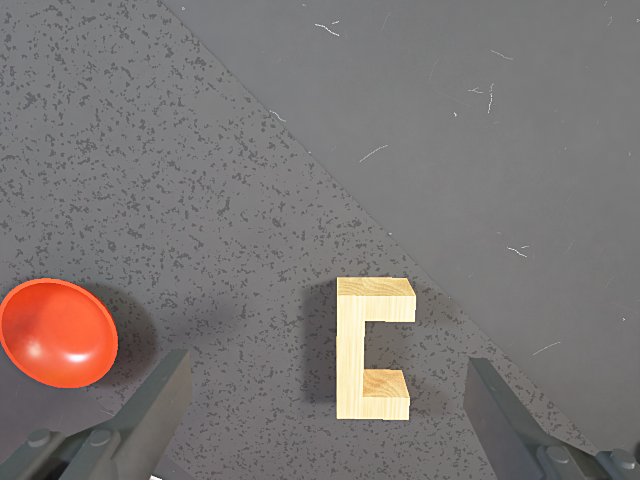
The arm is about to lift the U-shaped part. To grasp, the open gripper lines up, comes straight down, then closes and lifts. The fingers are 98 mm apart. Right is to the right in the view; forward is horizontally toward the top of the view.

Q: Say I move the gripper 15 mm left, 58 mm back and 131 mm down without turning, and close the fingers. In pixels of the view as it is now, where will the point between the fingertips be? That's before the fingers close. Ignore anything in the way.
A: (308, 340)

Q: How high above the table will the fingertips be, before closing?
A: 17 mm

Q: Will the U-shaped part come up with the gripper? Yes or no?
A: Yes

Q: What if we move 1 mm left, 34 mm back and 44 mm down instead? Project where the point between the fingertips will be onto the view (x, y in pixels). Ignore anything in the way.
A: (326, 385)

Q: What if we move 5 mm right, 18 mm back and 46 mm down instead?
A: (339, 354)

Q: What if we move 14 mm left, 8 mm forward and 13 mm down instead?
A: (291, 338)

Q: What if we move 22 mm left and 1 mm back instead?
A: (266, 380)
